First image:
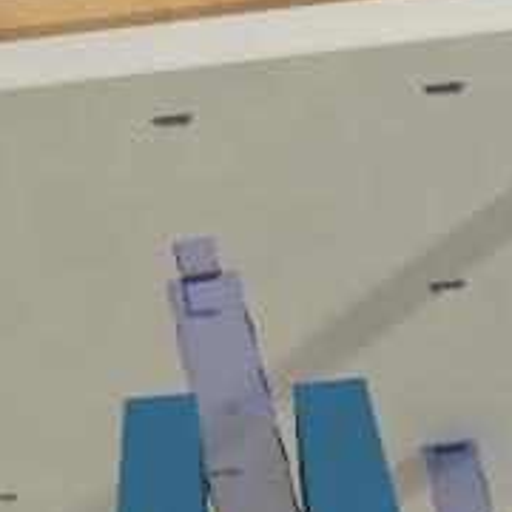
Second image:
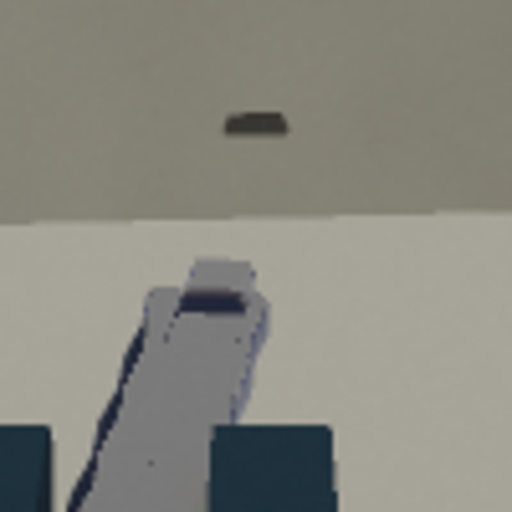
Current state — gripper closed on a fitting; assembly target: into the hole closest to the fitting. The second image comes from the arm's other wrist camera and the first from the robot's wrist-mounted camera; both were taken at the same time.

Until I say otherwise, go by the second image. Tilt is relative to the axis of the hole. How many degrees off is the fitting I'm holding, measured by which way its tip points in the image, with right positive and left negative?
6°
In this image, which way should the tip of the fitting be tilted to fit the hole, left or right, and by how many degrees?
Left, 6 degrees
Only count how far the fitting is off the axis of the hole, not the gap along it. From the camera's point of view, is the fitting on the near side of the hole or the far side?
The far side.
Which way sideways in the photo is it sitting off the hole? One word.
left
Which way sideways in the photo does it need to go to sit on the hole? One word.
right
